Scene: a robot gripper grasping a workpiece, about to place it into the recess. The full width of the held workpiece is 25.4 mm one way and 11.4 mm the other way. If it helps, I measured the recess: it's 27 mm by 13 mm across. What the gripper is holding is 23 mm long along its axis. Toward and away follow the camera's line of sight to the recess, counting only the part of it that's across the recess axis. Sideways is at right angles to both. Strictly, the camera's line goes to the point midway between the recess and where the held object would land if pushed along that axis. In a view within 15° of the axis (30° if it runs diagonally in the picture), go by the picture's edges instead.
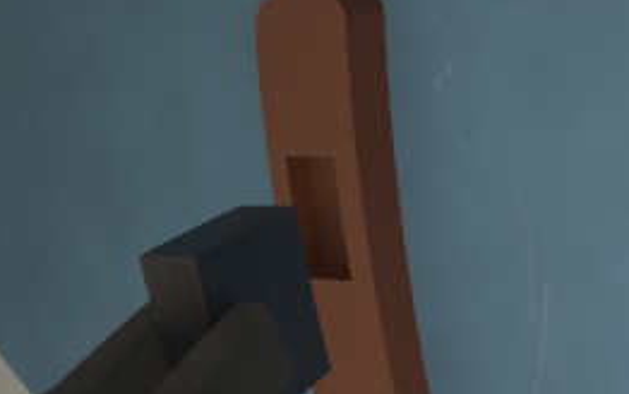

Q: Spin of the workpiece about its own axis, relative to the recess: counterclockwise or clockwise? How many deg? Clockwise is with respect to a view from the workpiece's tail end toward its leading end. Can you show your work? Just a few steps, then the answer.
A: Across its leading end, its midline runs from (269, 207) to (304, 362)
Matched to the recess, that would run from (272, 207) to (301, 362)
So it's rolled about 3° counterclockwise
So: Counterclockwise, 3°
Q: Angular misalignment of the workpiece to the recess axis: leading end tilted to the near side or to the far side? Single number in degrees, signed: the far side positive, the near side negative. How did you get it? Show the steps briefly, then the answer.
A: Leading end at (285, 287)
20 mm back along its center line: (200, 345)
If it were straight, that would be at (204, 348)
The difference has a component of 1.7 px to the far side
At about 4.53 px/mm, that's 1.7 / 4.53 = 0.4 mm
Its tail end leans asin(0.4 / 20) = 1° that way, so its leading end points to the near side
So: -1
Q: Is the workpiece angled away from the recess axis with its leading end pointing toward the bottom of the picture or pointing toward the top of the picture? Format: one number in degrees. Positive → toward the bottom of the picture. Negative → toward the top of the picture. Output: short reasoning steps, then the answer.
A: Leading end at (285, 287)
20 mm back along its center line: (200, 345)
If it were straight, that would be at (204, 348)
The difference has a component of 4.5 px toward the top of the picture
At about 7.74 px/mm, that's 4.5 / 7.74 = 0.6 mm
Its tail end leans asin(0.6 / 20) = 2° that way, so its leading end points toward the bottom of the picture
So: 2
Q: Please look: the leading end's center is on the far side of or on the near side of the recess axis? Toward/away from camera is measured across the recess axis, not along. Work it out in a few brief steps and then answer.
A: Leading end at (285, 287), recess at (318, 219)
Gap along the axis ≈ 46.7 mm
Pushed straight in, it lands at (422, 193)
Its miss has a component of 103.4 px to the near side
Scale that way ≈ 3.88 px/mm
Offset = 103.4 / 3.88 = 26.6 mm
So: Near side
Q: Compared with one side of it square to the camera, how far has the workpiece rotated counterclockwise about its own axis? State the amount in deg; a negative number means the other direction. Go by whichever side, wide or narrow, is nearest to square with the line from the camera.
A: -25
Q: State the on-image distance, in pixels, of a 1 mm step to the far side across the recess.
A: 3.6
